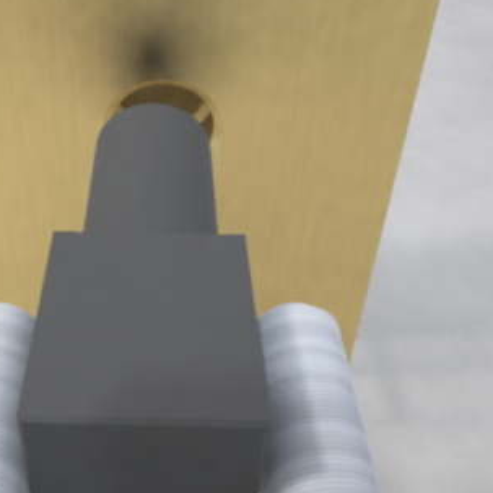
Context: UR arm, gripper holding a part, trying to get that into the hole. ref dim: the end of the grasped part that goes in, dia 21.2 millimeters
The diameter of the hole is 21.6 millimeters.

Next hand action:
Shift the part 2 mm right and 6 mm away from the camera. Then push it straight in.
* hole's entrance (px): (162, 132)
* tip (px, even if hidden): (153, 146)
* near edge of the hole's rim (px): (161, 87)
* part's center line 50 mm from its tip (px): (146, 381)
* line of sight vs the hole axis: 35°
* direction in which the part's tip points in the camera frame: [0.03, -0.54, 0.84]
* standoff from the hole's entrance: 13 mm
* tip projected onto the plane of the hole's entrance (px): (152, 107)
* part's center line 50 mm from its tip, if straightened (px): (156, 381)
